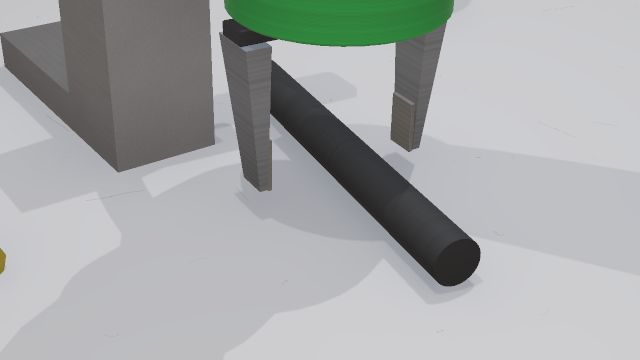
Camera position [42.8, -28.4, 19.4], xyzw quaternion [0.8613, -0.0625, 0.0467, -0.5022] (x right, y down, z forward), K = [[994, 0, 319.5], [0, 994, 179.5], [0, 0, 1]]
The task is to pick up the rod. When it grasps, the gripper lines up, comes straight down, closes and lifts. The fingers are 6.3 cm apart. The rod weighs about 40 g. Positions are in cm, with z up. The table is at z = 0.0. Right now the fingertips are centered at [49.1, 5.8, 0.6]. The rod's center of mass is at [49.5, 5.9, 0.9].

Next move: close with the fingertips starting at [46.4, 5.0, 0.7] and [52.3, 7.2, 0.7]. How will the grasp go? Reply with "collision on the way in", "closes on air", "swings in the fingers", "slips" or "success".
success
